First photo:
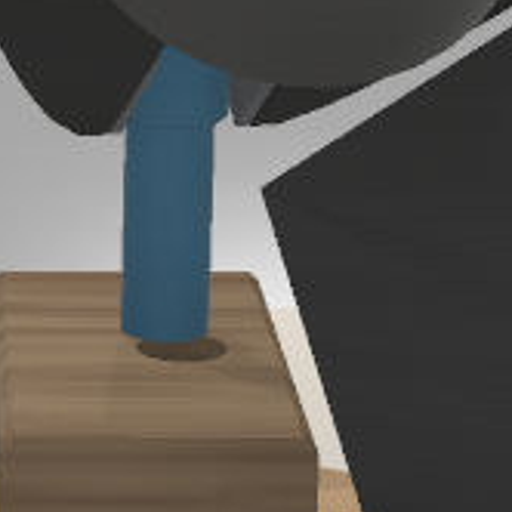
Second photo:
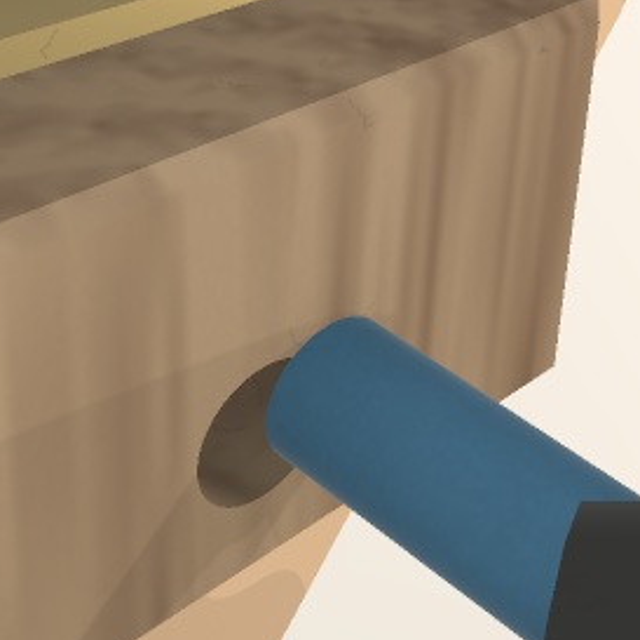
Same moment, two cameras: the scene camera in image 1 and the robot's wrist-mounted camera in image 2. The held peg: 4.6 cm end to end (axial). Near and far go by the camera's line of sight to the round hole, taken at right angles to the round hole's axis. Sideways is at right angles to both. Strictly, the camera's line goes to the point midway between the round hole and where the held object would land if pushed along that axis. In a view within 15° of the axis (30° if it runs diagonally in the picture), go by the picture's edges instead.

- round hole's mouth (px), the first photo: (181, 347)
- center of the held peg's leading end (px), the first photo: (164, 327)
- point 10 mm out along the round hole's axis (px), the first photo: (183, 279)
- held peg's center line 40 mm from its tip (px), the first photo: (172, 51)
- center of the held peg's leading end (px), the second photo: (328, 387)
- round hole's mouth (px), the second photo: (264, 432)
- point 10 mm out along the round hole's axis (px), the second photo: (355, 497)
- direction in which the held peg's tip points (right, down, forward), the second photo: [-0.78, -0.37, 0.51]
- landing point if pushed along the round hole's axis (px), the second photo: (318, 381)
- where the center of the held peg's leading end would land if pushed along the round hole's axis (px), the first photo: (164, 335)

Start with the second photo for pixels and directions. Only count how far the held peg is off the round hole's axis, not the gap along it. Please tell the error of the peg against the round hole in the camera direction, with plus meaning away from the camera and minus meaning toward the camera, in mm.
+2 mm

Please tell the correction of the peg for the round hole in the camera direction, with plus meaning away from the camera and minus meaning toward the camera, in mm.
-2 mm

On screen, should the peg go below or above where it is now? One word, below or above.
below

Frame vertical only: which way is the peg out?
Toward the top
